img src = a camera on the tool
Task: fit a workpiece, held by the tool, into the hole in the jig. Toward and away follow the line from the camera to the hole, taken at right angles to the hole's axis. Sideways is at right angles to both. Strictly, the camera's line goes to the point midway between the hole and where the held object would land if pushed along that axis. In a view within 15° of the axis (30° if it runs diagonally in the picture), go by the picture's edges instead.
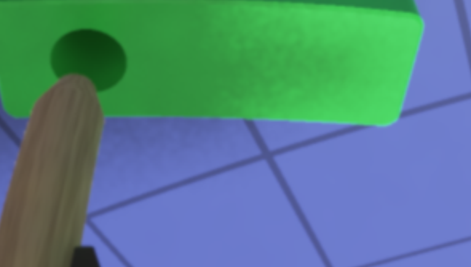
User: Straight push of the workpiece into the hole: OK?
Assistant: No. Move the workpiece 0.9 mm to the right. Then slide it straight in.
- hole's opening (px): (88, 61)
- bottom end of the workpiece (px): (75, 90)
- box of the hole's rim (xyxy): [49, 28, 127, 92]
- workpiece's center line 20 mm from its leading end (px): (54, 170)
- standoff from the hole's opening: 8.8 mm
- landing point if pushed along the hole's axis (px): (83, 61)
